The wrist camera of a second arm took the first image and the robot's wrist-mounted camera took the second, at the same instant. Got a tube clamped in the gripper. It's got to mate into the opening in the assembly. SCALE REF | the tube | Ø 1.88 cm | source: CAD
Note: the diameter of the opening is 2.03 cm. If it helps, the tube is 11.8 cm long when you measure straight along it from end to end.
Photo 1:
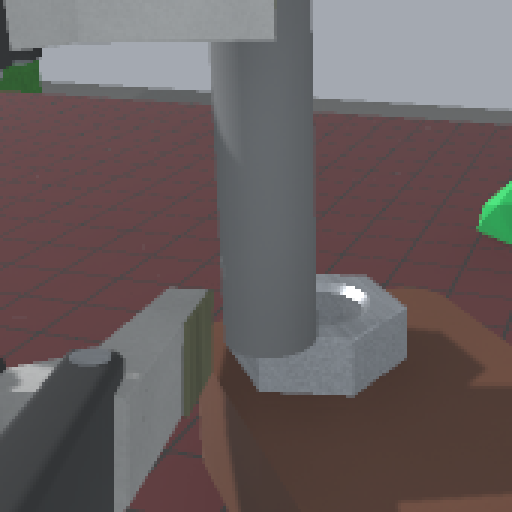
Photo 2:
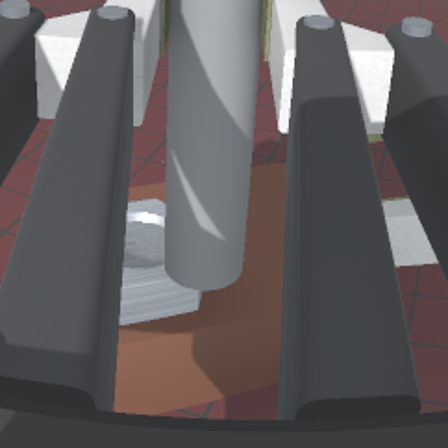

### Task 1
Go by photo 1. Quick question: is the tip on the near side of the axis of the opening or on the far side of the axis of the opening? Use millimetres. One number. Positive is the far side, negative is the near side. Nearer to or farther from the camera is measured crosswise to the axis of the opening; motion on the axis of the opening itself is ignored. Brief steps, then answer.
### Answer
Photo 1: tip at (271, 337), opening at (316, 303)
Photo 2: tip at (203, 265), opening at (138, 239)
Let g be the gap along the axis, d the offset away from photo 1's camera, and s the offset to the right in photo 1
s ≈ -9.8 mm
In photo 1 it looks -6.6 mm out along the axis: 0.91 g + 0.41 d + 0.01 s = -6.6
In photo 2 it looks 15.5 mm across the axis (right is positive): -1.0 d + 0.07 s = 15.5
Solving: g = 0.1 mm, d = -16.2 mm
Answer: -16.2

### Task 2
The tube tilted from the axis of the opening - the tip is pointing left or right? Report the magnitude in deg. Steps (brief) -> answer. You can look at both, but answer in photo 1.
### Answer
Tip at (271, 337)
50 mm back along its center line: (262, 92)
If it were straight, that would be at (262, 92)
The difference has a component of 0.0 px left
At about 5.43 px/mm, that's 0.0 / 5.43 = 0.0 mm
Its top leans asin(0.0 / 50) = 0° that way
Answer: 0°
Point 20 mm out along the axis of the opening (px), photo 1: (315, 217)
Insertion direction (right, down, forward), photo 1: [0.00, 0.95, 0.32]
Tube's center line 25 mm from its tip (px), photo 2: (207, 182)
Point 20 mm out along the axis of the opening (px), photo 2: (138, 174)
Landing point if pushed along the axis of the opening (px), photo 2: (203, 265)
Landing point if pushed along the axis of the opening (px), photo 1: (271, 337)
